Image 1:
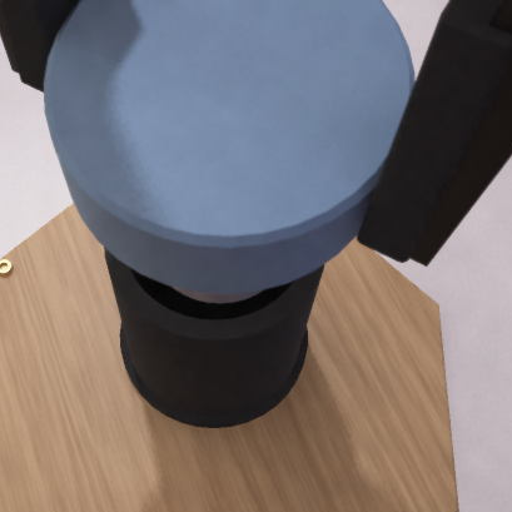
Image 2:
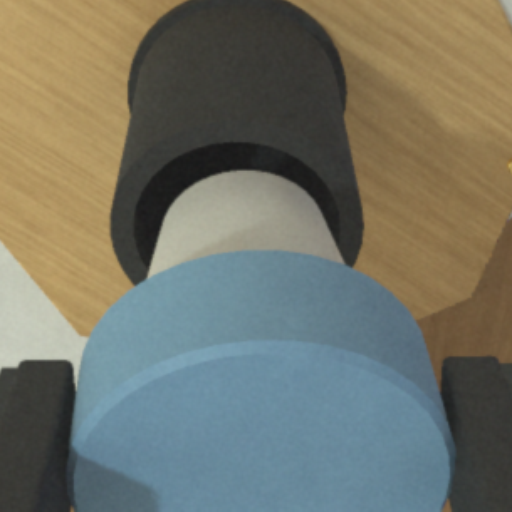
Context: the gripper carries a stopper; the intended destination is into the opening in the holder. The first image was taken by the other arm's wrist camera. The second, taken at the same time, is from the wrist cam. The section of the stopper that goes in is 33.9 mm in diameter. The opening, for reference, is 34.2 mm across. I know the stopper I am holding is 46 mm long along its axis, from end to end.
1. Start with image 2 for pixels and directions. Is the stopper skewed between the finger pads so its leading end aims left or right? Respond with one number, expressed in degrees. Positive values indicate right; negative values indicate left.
-3
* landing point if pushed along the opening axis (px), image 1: (219, 240)
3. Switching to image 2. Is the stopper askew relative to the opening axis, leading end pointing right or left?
left
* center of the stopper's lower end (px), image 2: (243, 236)
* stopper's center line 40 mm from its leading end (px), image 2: (258, 445)
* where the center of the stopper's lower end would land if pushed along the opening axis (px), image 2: (243, 231)
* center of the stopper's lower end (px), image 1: (219, 236)
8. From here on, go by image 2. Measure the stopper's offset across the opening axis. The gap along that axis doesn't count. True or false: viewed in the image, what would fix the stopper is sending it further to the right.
False
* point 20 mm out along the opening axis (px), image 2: (236, 313)
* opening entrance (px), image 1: (214, 237)
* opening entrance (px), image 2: (236, 230)
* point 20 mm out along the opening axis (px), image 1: (215, 174)
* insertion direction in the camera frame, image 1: [0.06, 0.39, 0.92]
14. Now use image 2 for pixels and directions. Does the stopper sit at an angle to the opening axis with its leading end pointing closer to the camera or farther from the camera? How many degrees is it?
closer, 4°
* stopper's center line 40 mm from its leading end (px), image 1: (225, 103)
